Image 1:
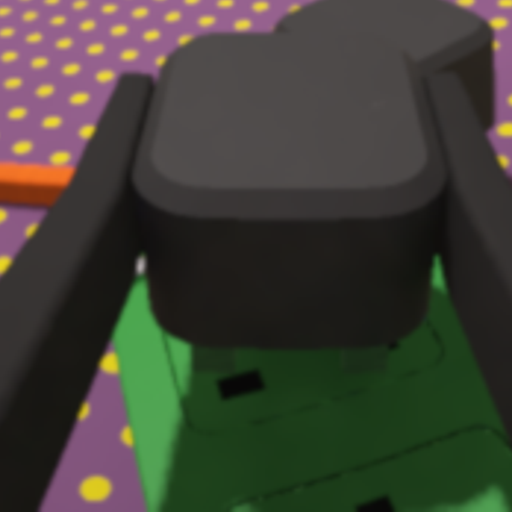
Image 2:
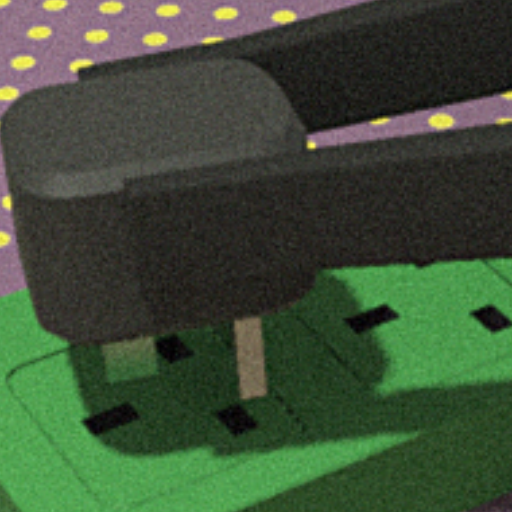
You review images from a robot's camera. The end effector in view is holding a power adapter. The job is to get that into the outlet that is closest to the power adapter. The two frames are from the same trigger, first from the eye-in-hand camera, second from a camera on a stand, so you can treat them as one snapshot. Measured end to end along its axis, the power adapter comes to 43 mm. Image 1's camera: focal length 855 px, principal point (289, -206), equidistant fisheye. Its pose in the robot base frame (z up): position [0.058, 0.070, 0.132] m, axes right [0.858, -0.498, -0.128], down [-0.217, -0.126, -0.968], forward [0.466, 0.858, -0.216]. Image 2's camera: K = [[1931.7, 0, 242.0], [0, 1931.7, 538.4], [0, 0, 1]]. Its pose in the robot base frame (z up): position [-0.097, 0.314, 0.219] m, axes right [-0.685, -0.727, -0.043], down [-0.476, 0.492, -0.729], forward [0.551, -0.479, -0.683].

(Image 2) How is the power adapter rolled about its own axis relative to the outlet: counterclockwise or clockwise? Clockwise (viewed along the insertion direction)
clockwise

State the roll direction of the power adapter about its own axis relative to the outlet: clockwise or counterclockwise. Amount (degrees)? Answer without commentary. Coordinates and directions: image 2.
clockwise, 16°
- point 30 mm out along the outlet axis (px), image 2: (137, 249)

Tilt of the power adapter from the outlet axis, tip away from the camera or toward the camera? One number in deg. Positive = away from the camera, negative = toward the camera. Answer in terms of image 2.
-7

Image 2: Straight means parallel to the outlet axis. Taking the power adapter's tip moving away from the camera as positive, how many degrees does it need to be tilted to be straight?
7°
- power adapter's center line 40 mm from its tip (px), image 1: (289, 120)
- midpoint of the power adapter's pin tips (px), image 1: (289, 322)
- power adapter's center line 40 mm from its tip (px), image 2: (150, 134)
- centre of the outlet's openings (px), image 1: (291, 326)
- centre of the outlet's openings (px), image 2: (152, 403)

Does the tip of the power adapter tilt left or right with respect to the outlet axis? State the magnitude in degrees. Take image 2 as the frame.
right, 2°

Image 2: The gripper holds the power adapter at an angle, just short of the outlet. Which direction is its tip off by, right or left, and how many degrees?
Right, 2 degrees
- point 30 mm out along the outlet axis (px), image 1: (264, 194)
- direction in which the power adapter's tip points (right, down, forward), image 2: [0.08, 0.81, 0.59]
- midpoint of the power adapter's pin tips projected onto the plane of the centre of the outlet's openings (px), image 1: (294, 346)
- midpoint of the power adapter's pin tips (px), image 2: (177, 366)
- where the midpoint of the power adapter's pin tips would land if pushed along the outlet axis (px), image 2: (179, 396)

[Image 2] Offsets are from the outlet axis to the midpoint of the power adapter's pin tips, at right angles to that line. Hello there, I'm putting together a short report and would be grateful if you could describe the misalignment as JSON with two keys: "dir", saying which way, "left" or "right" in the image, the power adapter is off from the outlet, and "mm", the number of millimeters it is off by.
{"dir": "right", "mm": 4.5}
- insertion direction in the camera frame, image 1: [0.13, 0.97, 0.22]
